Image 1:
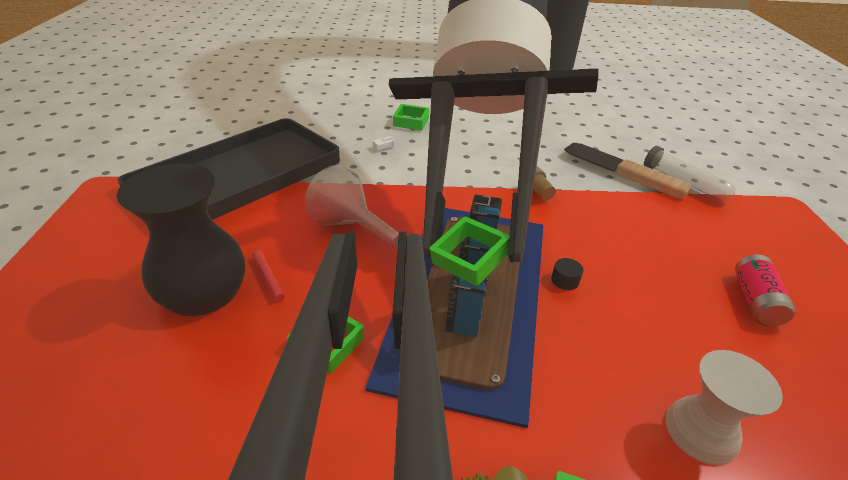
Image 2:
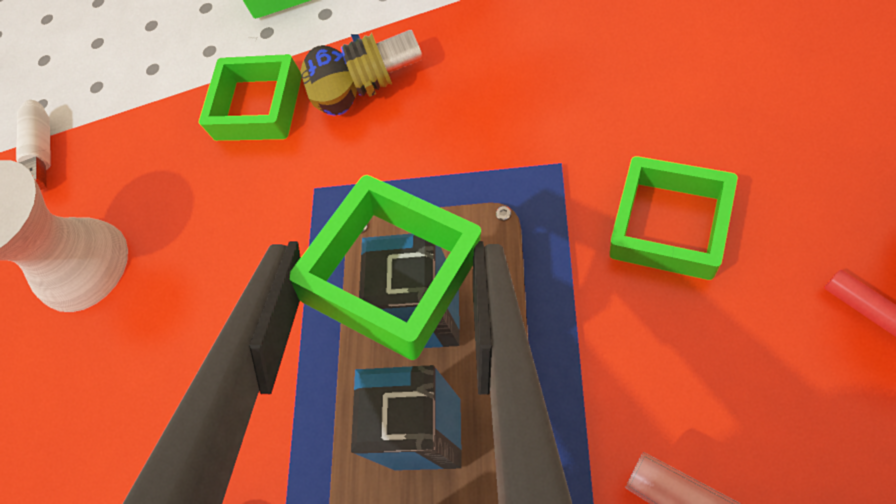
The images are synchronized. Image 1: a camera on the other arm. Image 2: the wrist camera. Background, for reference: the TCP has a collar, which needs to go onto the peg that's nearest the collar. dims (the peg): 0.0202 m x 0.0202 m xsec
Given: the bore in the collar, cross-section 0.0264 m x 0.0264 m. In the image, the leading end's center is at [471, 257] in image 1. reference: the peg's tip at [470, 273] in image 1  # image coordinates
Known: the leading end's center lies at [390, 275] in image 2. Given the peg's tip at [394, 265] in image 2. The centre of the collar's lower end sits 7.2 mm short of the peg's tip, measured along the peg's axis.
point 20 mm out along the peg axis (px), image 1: [474, 247]
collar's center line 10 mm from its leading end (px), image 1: [470, 244]
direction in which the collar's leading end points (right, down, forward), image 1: [0.15, 0.73, 0.66]
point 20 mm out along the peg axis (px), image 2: [373, 233]
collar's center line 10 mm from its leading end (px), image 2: [387, 256]
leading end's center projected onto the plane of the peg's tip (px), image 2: [397, 285]
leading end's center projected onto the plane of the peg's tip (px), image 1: [470, 266]

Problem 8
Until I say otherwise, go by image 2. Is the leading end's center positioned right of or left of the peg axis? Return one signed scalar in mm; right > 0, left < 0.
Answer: 1.0

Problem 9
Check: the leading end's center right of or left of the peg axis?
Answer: right

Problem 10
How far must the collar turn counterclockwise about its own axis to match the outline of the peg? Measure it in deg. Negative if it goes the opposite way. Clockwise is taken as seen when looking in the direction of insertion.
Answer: 29

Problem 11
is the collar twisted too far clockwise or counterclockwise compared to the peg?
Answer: clockwise

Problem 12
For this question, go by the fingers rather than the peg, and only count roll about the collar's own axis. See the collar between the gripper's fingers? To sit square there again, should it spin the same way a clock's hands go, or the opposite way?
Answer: It should spin the opposite way to a clock's hands, by 29°.

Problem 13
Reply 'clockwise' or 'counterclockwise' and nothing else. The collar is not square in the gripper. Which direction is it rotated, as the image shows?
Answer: clockwise

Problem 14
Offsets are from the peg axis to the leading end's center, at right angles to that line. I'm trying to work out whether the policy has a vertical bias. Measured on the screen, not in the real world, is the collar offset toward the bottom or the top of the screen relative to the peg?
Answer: Bottom

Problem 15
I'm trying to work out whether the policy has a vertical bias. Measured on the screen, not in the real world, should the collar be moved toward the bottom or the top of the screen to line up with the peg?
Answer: Top

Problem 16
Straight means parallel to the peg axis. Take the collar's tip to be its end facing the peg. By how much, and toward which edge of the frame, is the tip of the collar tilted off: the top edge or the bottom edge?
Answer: 5° toward the bottom edge

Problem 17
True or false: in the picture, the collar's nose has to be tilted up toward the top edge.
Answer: True

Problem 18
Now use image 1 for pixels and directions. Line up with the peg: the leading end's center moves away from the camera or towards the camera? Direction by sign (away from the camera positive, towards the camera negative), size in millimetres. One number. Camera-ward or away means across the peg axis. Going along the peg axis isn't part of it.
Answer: -5.9

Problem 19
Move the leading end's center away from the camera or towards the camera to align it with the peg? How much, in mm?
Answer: towards, 5.9 mm

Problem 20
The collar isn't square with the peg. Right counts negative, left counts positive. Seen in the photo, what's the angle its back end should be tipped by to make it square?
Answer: -11°

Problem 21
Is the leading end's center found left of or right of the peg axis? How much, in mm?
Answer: left, 0.6 mm

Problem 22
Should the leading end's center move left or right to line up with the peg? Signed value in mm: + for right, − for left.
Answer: 0.6
